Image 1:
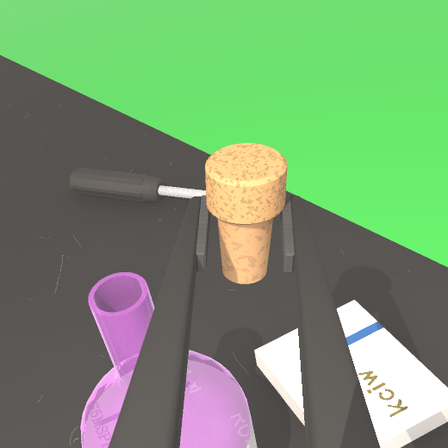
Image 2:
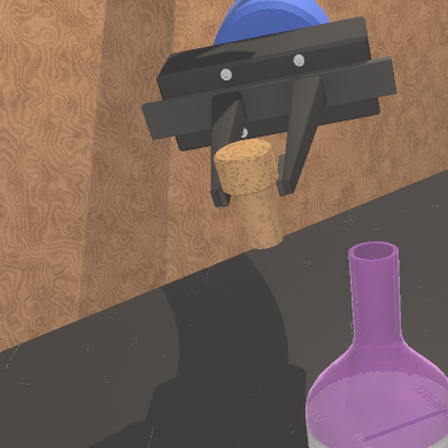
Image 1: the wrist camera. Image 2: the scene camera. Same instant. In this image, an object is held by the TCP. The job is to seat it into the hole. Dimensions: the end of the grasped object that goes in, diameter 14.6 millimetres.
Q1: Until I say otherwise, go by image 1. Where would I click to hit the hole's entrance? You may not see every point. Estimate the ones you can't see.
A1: (117, 293)
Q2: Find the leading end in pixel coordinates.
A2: (244, 269)
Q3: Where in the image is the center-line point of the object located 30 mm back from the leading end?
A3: (245, 179)
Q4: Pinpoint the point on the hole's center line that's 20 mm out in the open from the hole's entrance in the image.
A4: (100, 245)
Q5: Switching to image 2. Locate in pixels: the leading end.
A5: (267, 240)
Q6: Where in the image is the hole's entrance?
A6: (373, 251)
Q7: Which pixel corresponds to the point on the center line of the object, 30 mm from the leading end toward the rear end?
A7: (245, 164)
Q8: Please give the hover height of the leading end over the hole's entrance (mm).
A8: 6.3 mm
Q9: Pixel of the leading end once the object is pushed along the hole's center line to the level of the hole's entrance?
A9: (269, 256)
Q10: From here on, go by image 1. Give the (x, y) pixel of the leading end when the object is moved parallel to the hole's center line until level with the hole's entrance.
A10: (247, 285)
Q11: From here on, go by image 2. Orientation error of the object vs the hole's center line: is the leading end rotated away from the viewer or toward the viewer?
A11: Away
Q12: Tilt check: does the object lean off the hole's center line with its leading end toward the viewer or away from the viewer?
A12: Away
